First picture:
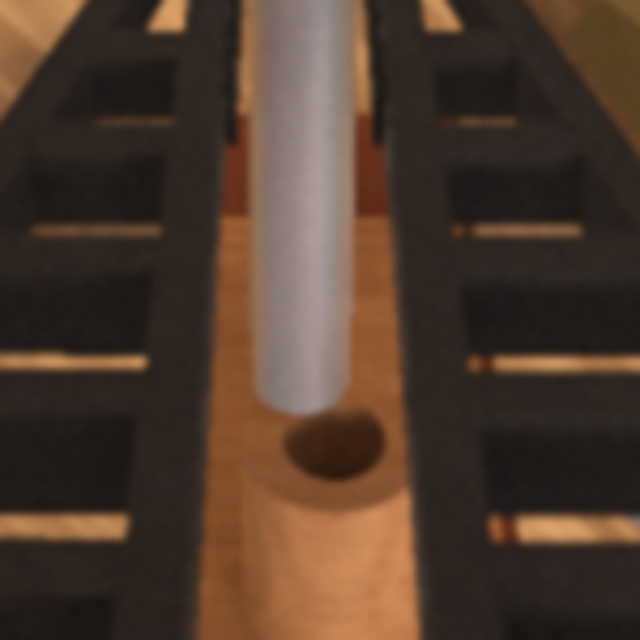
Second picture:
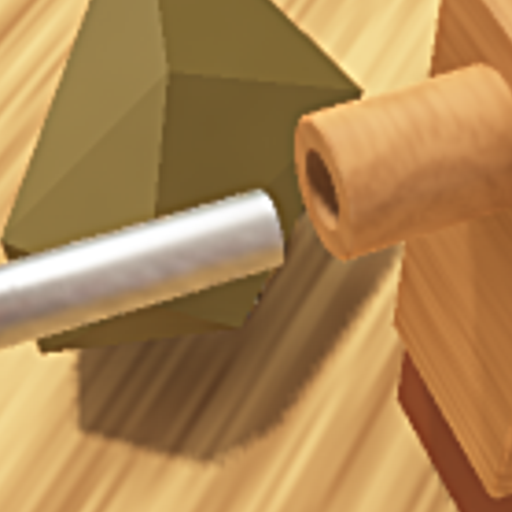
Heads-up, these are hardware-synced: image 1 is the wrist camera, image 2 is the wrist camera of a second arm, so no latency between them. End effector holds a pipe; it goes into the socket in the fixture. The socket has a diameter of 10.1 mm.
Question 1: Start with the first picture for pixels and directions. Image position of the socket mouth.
(334, 439)

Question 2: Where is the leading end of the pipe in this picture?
(300, 375)

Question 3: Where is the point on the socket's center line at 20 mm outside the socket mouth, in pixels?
(334, 276)

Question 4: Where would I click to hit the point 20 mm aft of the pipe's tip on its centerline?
(301, 207)

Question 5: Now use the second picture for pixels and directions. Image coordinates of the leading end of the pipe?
(269, 227)

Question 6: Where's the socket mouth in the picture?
(322, 189)

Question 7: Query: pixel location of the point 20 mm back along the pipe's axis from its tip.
(110, 274)

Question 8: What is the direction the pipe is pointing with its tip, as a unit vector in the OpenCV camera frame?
[0.93, -0.30, 0.20]

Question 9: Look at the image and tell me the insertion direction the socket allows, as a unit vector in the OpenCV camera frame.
[0.93, -0.32, 0.20]

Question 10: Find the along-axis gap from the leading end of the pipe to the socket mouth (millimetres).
8

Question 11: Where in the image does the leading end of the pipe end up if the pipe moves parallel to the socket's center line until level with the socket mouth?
(332, 207)

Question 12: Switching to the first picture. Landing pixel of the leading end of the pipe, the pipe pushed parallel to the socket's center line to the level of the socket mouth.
(300, 441)

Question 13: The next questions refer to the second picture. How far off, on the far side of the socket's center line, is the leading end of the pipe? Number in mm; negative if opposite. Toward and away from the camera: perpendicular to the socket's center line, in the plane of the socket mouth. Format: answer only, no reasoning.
-2

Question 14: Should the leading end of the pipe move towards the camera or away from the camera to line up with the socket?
away
